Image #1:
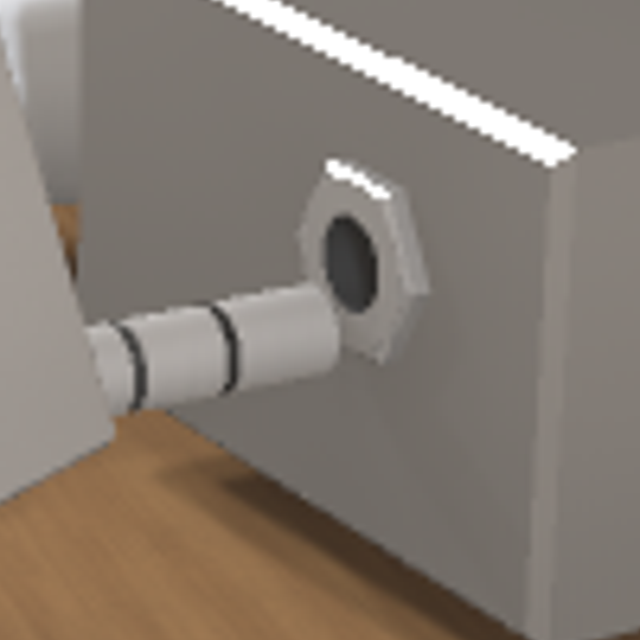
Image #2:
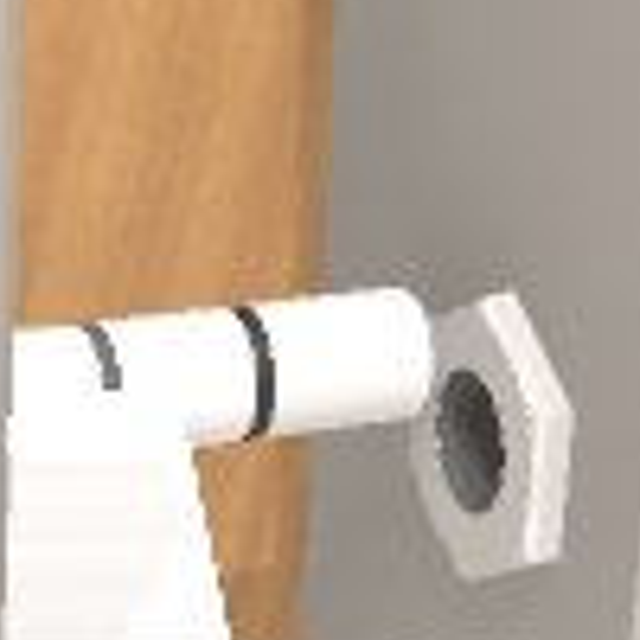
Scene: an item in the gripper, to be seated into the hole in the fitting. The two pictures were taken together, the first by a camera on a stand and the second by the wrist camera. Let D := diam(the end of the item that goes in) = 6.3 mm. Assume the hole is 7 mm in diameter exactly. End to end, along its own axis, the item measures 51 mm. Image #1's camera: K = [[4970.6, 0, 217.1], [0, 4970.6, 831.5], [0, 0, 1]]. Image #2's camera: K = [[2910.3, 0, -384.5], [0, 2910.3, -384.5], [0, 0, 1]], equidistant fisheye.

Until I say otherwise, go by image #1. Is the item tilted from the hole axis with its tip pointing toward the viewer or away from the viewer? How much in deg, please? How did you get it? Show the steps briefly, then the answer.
If it were straight, the item would be seen about 59° from end-on
It's seen about 59° from end-on
Its back end leans 59 - 59 = 0°
Answer: 0°
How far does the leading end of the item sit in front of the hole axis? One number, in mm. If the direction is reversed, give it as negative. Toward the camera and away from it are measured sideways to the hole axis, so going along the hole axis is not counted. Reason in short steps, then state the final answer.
Image #1: tip at x=325, y=326, hole at x=351, y=264
Image #2: tip at x=418, y=349, hole at x=470, y=441
Let g be the gap along the axis, d the offset away from image #1's camera, and s the offset downward in image #1
s ≈ 3.9 mm
In image #1 it looks 2.6 mm out along the axis: 0.85 g + 0.53 d = 2.6
In image #2 it looks -4.8 mm across the axis (down is positive): -1.0 d - 0.02 s = -4.8
Solving: g = 0.1 mm, d = 4.7 mm
Answer: -4.7
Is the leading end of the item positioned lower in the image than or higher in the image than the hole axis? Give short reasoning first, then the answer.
Tip at x=325, y=326, hole at x=351, y=264
Gap along the axis ≈ 0.2 mm
Pushed straight in, it lands at x=327, y=326
Its miss has a component of 56.1 px toward the bottom of the picture
Scale that way ≈ 14.41 px/mm
Offset = 56.1 / 14.41 = 3.9 mm
Answer: Lower
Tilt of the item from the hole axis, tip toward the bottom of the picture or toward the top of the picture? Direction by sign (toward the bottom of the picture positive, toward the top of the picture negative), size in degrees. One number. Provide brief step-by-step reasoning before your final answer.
Tip at x=325, y=326
10 mm back along its center line: x=204, y=351
If it were straight, that would be at x=204, y=352
The difference has a component of 1.1 px toward the top of the picture
At about 14.52 px/mm, that's 1.1 / 14.52 = 0.1 mm
Its back end leans asin(0.1 / 10) = 1° that way, so its tip points toward the bottom of the picture
Answer: 1
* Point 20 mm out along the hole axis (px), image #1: x=103, y=314
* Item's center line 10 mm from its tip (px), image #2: x=228, y=374
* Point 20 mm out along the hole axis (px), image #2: x=68, y=499
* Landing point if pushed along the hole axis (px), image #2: x=422, y=349
